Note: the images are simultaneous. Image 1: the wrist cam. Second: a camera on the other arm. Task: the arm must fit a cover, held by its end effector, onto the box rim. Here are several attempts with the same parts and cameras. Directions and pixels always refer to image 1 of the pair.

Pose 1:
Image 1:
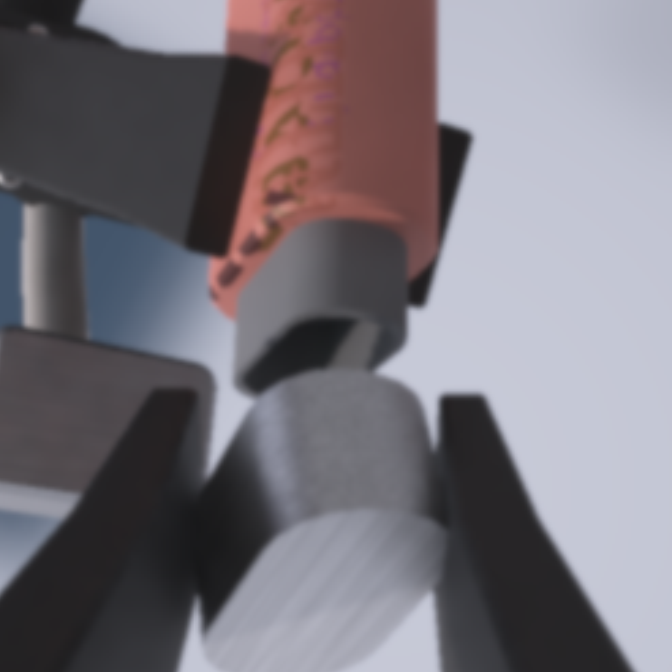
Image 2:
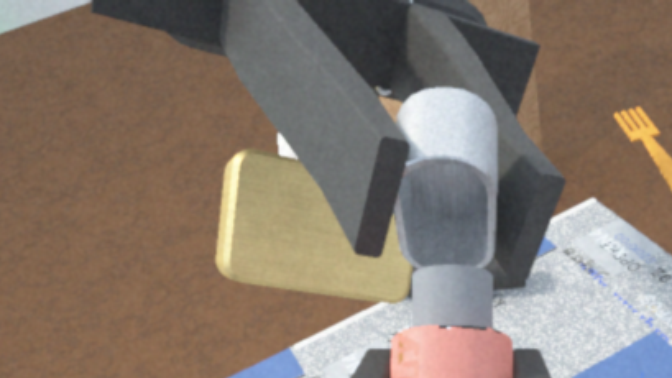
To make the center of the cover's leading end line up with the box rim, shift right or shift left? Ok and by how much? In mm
Right, 0.7 mm

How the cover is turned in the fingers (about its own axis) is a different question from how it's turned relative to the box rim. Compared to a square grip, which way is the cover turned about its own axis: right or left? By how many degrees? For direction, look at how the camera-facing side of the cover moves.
Right, 25°

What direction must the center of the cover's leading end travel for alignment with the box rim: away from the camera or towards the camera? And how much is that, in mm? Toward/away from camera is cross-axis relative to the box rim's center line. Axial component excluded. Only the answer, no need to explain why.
Away, 2.1 mm

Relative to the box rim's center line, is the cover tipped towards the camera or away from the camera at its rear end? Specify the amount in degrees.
Towards, 18°

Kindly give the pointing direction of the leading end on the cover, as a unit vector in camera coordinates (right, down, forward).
[-0.15, -0.80, 0.57]

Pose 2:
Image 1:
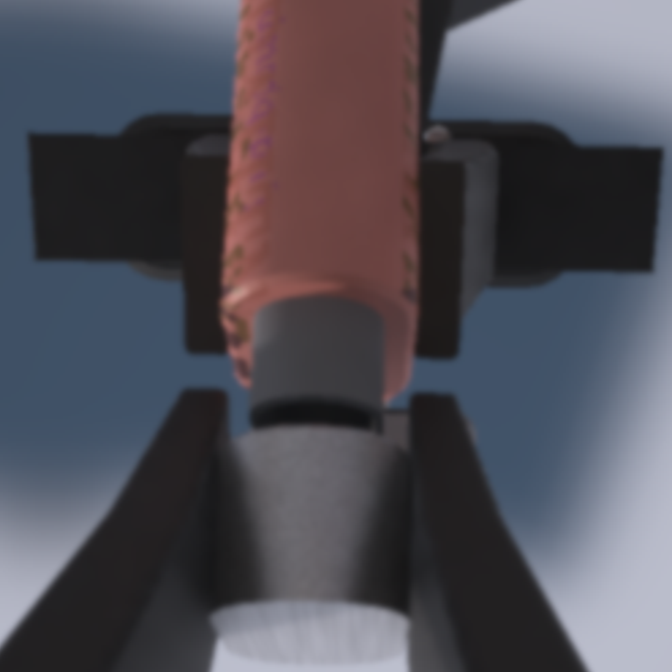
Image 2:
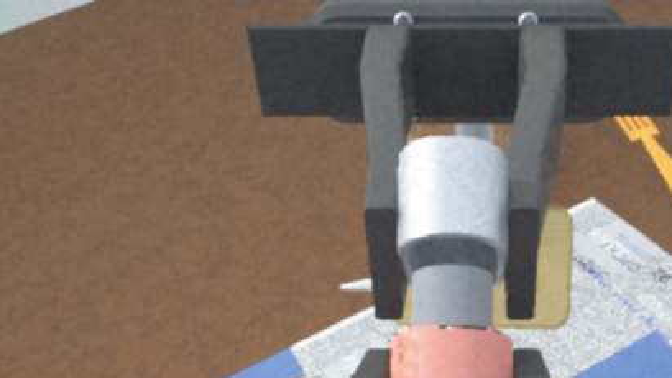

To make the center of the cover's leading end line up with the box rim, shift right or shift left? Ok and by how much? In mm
0.0 mm

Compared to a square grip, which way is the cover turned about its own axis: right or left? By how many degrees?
0°

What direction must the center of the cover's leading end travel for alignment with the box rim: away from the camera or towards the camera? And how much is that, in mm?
0.0 mm

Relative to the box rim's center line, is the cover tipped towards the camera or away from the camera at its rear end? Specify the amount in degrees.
0°

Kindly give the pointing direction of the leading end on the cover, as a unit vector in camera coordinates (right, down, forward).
[0.01, -0.95, 0.32]

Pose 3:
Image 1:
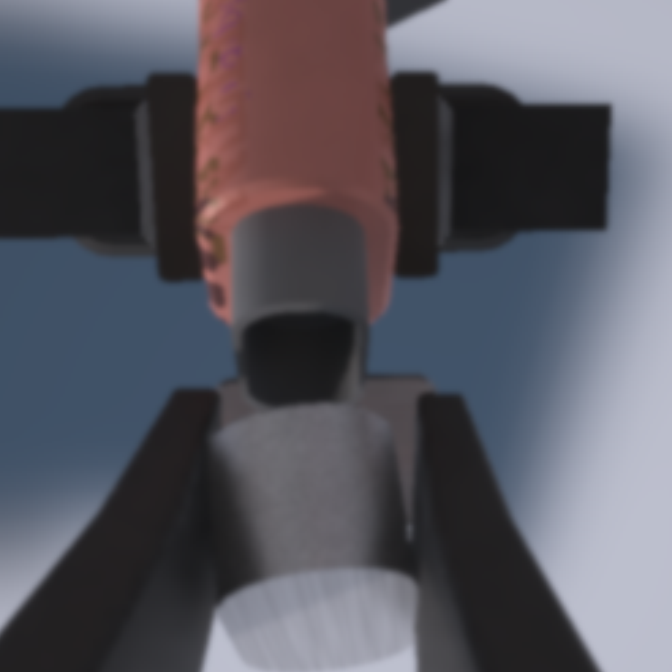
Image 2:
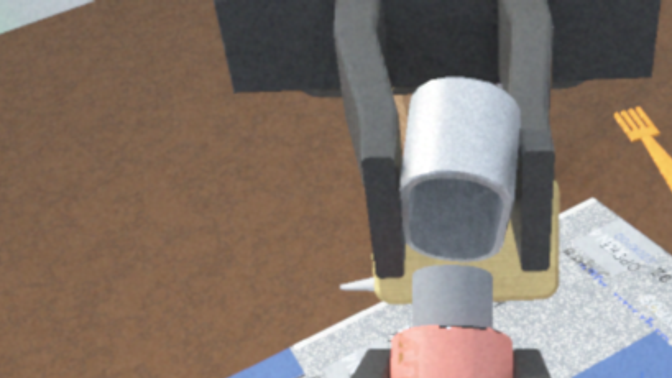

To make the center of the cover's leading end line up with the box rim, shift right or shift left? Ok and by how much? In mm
Left, 0.1 mm

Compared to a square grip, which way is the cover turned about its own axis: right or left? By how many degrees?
Left, 4°

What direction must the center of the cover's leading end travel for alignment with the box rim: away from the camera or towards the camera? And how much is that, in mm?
Towards, 4.6 mm

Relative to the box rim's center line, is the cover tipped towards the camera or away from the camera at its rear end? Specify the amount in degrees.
Towards, 6°

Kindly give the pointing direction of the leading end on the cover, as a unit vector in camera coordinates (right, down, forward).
[-0.14, -0.90, 0.41]

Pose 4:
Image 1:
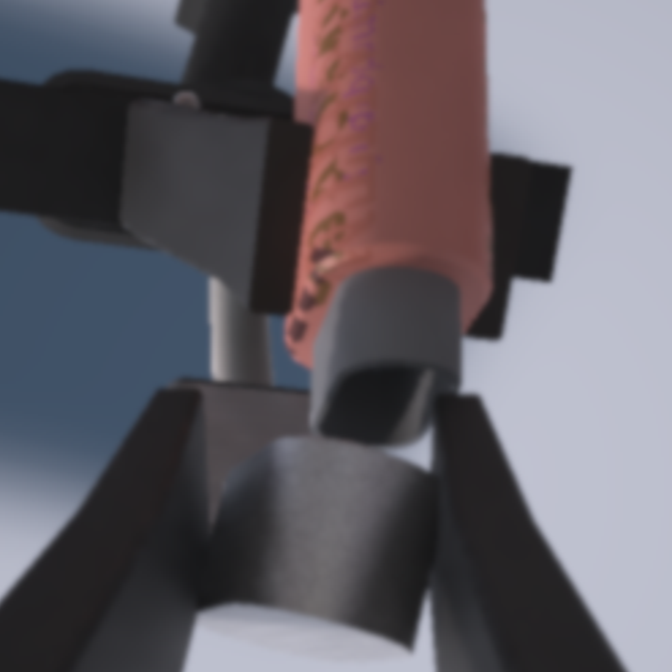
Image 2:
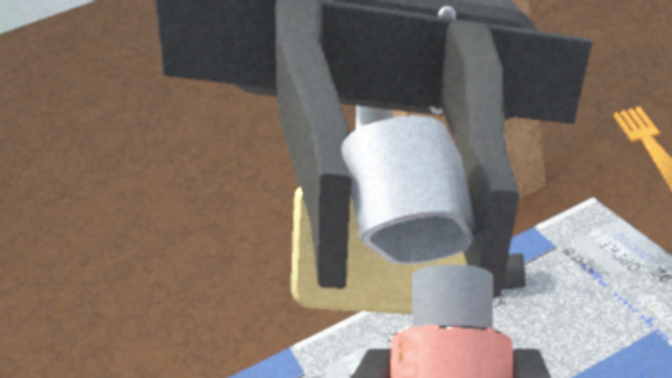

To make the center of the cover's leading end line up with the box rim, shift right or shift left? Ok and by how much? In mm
Right, 4.3 mm

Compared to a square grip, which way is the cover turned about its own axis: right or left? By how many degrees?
Right, 22°

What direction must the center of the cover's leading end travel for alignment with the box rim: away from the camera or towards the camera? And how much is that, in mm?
Away, 3.6 mm

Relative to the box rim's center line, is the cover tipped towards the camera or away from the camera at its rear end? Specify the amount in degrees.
Away, 3°

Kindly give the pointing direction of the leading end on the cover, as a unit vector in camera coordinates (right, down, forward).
[0.23, -0.94, 0.27]

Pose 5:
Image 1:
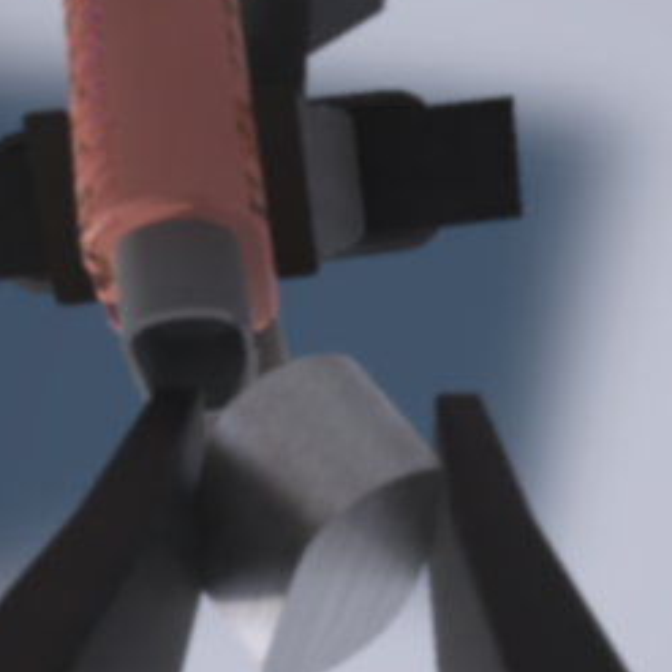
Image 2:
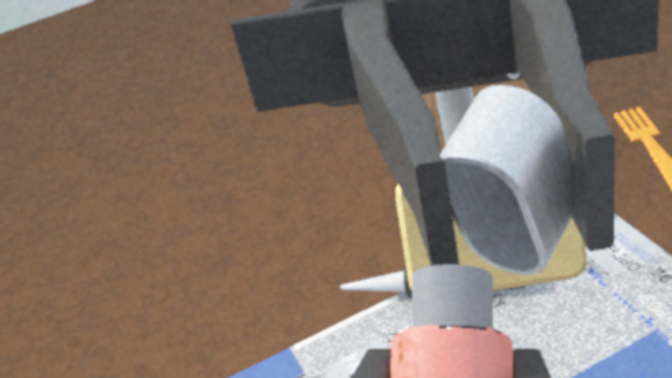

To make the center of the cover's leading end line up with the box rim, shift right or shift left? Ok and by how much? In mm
Left, 5.5 mm

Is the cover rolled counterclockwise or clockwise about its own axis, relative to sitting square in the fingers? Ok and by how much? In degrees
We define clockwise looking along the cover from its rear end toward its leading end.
Clockwise, 18°

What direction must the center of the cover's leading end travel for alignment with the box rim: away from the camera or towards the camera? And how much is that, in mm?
Away, 2.4 mm

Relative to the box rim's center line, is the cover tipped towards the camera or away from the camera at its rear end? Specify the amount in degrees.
Towards, 14°

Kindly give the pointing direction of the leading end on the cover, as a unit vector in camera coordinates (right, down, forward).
[-0.57, -0.69, 0.44]
